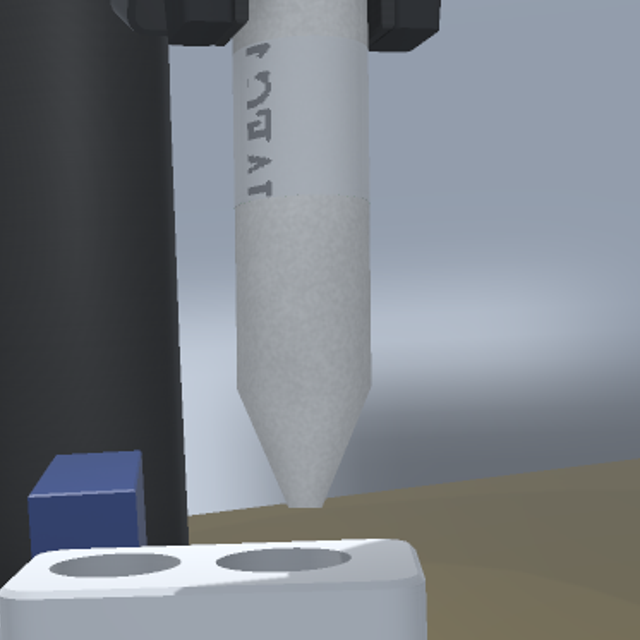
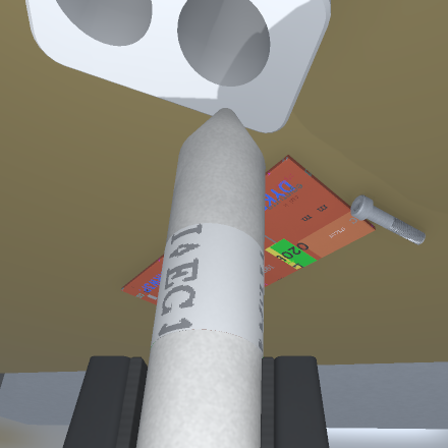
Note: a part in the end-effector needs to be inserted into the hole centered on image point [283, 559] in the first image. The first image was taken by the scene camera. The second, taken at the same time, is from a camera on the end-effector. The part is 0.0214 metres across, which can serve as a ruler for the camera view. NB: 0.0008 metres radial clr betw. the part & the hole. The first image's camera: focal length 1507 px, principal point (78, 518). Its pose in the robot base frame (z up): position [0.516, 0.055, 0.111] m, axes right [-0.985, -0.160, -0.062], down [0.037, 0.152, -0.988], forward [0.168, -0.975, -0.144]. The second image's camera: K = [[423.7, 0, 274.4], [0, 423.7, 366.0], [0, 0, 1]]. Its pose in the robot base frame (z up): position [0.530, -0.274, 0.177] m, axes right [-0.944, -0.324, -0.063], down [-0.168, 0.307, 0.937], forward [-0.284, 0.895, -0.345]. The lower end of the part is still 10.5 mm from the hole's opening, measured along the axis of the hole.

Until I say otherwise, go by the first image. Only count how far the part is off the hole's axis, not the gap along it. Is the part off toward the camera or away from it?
toward
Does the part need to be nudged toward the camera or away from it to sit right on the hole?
Away from it
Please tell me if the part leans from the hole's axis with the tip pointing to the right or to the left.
Left
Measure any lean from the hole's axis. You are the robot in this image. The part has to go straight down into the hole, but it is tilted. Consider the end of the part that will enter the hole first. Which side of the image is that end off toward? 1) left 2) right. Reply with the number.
1
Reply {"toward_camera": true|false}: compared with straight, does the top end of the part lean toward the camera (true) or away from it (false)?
{"toward_camera": false}
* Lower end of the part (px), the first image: (305, 507)
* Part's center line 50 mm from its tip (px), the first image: (301, 196)
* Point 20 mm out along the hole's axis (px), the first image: (278, 442)
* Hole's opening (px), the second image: (224, 41)
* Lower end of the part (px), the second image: (226, 117)
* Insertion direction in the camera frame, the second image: [0.06, -0.94, 0.34]
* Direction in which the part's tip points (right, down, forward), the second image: [0.00, -0.90, 0.44]
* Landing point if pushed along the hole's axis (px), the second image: (230, 89)
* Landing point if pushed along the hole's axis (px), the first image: (307, 571)
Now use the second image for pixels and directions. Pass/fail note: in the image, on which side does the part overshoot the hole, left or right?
Right
